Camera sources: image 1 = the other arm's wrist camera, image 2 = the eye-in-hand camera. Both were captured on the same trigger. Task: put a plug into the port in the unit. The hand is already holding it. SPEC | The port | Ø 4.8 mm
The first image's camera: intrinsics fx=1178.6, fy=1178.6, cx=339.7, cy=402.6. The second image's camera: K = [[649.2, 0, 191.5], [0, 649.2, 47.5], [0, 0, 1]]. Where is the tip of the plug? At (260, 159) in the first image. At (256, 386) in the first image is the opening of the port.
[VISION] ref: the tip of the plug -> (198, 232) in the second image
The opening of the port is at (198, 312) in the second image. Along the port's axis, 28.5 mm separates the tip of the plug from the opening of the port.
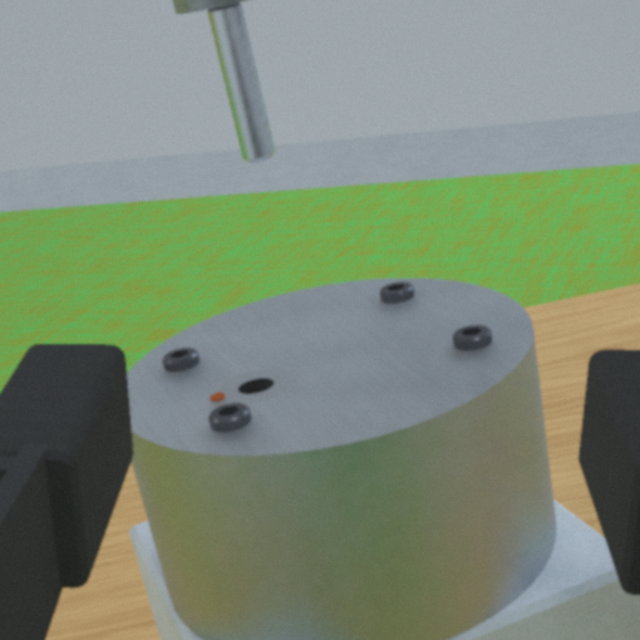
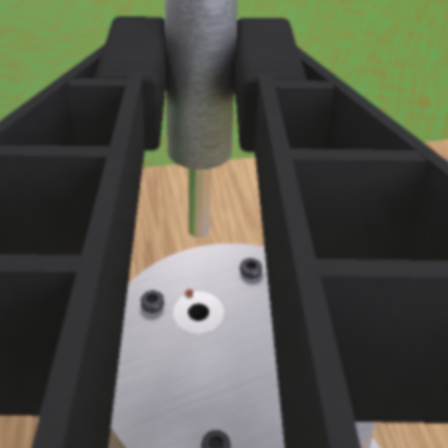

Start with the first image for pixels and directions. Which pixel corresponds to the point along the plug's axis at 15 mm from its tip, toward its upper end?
(229, 30)

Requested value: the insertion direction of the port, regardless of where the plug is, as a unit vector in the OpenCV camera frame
[0.18, 0.89, 0.41]

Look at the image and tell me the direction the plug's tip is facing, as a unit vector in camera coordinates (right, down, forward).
[0.20, 0.90, 0.39]

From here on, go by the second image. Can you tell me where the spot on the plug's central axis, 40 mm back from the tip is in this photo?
(200, 31)

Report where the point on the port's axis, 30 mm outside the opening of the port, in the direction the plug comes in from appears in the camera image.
(197, 201)

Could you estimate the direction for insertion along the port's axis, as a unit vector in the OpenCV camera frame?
[0.01, 0.88, 0.47]

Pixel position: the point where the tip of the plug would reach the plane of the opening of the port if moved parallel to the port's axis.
(200, 338)

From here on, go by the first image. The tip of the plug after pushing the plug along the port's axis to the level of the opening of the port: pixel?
(305, 377)

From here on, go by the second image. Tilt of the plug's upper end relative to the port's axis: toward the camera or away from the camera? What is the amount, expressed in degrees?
Away, 2 degrees

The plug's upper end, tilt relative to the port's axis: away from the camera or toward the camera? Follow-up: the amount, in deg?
Away, 2 degrees

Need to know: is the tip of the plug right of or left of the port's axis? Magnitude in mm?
0 mm

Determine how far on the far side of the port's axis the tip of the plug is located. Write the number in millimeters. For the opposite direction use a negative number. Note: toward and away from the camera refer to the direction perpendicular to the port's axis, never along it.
-6

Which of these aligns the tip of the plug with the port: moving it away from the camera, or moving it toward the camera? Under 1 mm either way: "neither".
Away
